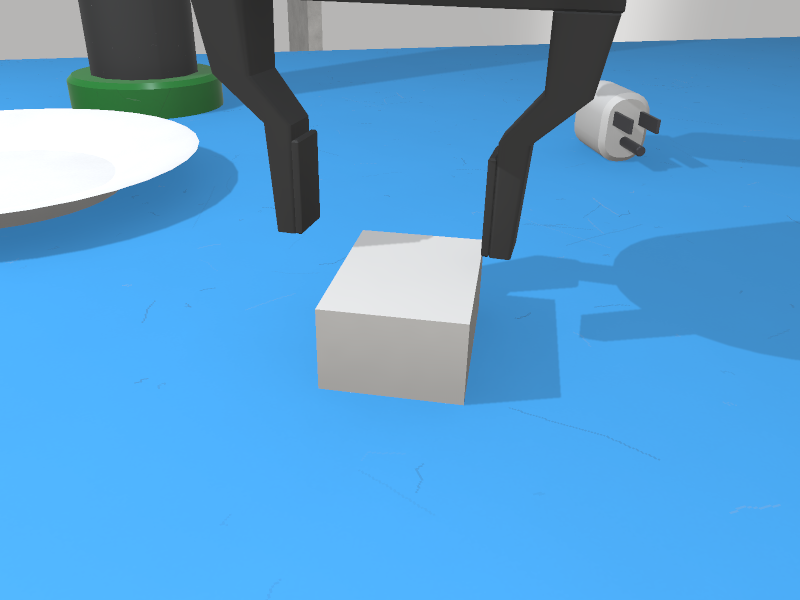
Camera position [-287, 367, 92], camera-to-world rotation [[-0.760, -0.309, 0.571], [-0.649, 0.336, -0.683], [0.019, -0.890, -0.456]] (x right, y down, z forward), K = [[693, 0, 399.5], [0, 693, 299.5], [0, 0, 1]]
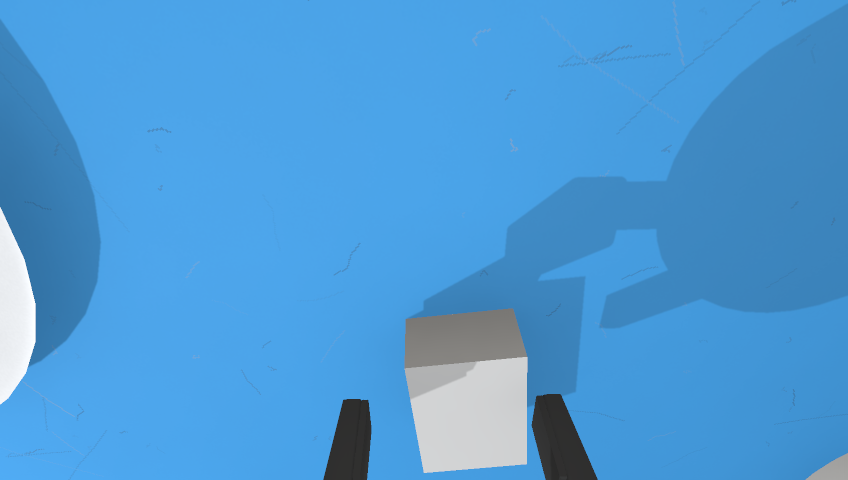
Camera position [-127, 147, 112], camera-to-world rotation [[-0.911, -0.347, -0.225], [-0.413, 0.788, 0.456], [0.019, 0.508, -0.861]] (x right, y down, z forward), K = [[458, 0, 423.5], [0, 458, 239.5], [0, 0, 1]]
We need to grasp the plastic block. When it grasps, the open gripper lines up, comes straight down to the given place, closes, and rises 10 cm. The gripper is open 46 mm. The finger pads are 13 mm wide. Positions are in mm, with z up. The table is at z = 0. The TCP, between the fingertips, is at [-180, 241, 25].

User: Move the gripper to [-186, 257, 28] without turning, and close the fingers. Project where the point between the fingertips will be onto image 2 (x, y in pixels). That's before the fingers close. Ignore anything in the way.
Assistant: [449, 457]

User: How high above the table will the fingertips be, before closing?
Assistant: 28 mm

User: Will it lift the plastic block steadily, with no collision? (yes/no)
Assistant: no

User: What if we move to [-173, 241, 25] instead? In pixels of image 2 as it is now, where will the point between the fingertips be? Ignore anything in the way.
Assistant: [430, 407]
